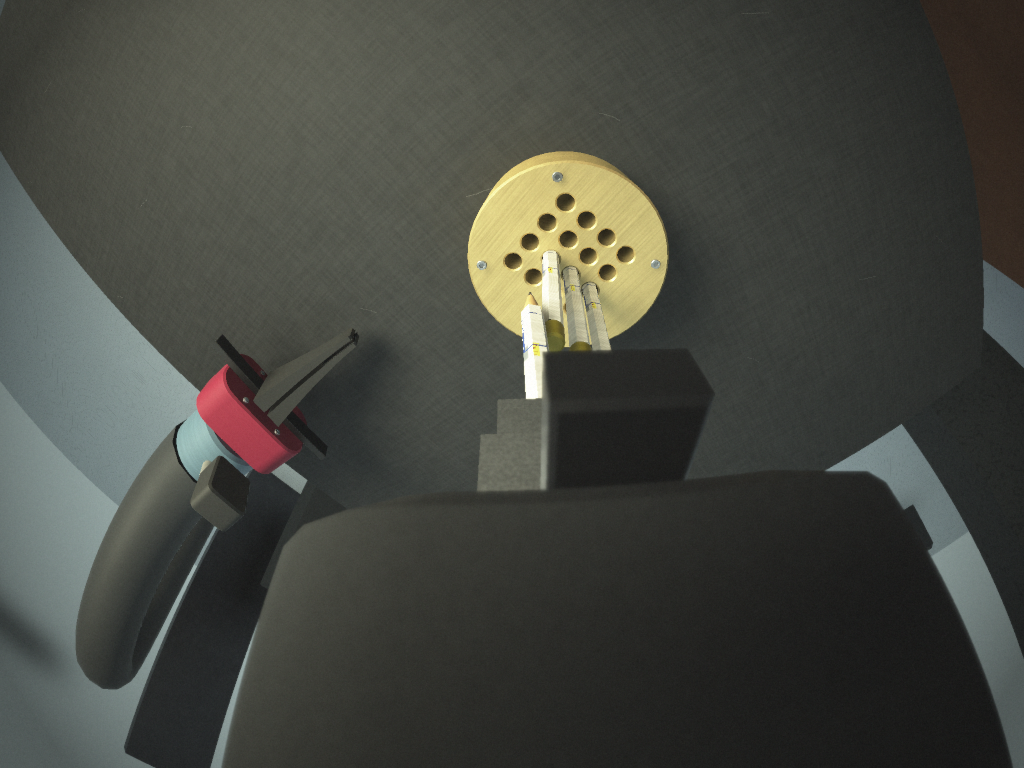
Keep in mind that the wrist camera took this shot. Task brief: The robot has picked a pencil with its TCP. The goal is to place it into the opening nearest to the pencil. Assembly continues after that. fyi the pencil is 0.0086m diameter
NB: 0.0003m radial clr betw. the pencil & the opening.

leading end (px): [530, 292]
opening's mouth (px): [530, 242]
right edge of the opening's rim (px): [539, 243]
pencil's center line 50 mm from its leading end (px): [537, 359]
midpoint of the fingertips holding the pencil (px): [549, 463]
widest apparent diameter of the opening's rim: 18 px
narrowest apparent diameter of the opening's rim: 17 px
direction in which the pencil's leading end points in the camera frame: [-0.01, -0.59, 0.81]
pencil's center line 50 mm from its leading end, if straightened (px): [524, 360]
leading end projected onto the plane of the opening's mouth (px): [533, 250]

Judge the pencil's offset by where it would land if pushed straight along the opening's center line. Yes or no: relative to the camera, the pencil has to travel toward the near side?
Yes

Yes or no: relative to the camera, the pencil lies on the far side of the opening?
Yes

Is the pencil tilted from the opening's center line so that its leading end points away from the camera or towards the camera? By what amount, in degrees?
away, 1°
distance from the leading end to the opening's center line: 4.7 mm
